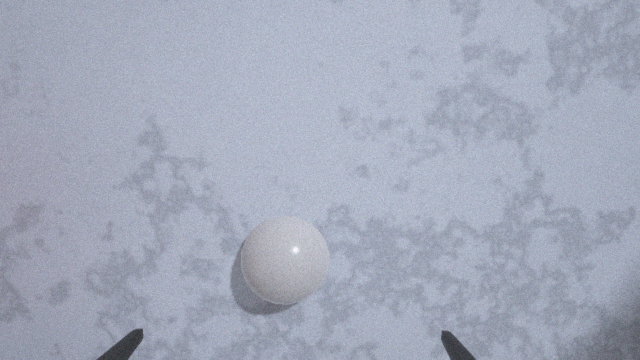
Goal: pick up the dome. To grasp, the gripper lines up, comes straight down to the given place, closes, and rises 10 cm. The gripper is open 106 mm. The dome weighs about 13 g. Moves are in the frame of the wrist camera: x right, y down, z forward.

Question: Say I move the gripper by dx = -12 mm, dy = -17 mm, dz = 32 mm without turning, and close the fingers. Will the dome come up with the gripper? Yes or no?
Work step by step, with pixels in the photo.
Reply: Open fingertips: (153, 264) and (389, 265)
Their height above the table: 18 mm
Way in: clear.
The fingers overlap it by 4 mm from their tips.
They meet a corner or a slope.
That's too steep for friction to hold.
Answer: No

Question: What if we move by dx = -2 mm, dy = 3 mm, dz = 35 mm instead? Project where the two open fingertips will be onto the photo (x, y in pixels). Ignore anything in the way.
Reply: (177, 306) and (409, 308)
